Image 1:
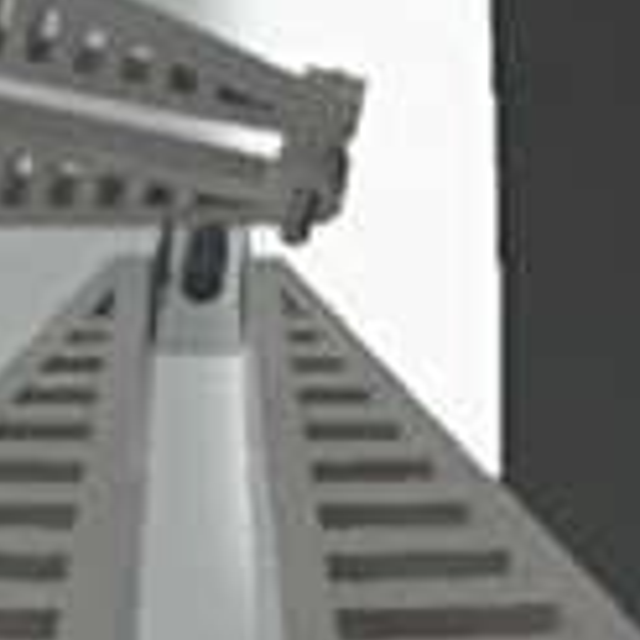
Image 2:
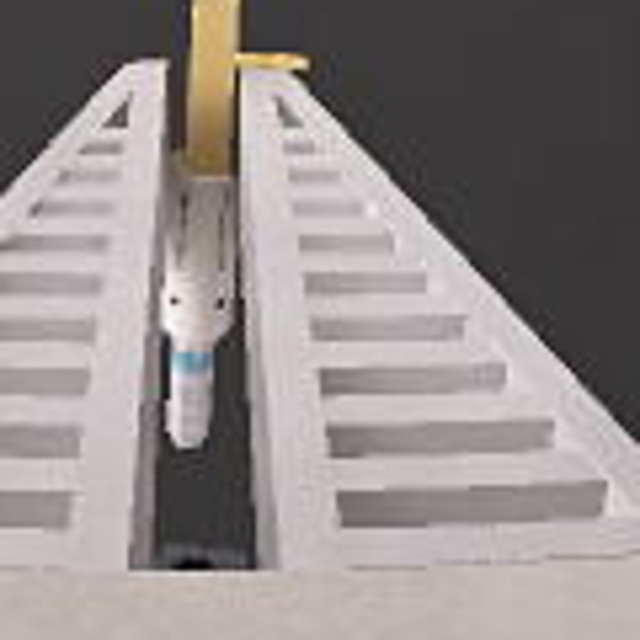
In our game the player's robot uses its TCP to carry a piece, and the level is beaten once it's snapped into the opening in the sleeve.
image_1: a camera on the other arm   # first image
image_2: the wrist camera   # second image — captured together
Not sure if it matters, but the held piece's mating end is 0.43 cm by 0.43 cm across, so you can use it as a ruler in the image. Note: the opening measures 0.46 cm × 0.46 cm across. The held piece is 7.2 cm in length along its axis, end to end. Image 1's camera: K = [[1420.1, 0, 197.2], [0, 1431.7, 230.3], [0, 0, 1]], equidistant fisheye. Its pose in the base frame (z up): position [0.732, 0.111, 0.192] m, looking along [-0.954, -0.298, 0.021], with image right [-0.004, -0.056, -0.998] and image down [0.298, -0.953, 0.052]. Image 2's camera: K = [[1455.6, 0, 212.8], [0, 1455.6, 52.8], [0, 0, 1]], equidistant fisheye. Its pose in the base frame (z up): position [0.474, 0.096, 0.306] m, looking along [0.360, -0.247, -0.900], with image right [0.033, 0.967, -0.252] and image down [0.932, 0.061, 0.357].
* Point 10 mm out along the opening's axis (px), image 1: (215, 215)
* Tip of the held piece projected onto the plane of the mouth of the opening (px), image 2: (189, 516)
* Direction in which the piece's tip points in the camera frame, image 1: [-0.16, 0.36, -0.92]
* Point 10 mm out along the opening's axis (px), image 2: (192, 493)
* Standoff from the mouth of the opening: 9.9 mm
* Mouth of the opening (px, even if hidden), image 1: (209, 241)
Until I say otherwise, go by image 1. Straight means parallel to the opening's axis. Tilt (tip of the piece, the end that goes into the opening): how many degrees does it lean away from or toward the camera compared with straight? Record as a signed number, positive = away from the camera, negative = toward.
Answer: 4.1°
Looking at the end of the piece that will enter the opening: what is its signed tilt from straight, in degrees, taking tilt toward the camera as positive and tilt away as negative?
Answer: -4.1°
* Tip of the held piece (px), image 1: (292, 238)
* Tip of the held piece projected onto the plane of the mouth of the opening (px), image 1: (291, 265)
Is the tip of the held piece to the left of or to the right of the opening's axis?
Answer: Right
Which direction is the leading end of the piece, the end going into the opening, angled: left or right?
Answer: left
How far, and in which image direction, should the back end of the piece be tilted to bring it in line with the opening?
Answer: 4.7° to the left
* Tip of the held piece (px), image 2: (187, 442)
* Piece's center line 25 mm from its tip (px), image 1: (310, 172)
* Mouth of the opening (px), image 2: (194, 570)
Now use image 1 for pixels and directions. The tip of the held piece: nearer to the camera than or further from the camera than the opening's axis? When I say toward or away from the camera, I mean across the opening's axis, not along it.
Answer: Further
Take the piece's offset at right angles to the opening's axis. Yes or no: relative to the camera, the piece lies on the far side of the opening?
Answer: Yes
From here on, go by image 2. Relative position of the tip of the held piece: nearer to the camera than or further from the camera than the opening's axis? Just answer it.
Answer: Further
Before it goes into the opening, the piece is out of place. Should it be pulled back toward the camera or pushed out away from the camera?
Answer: Pulled back
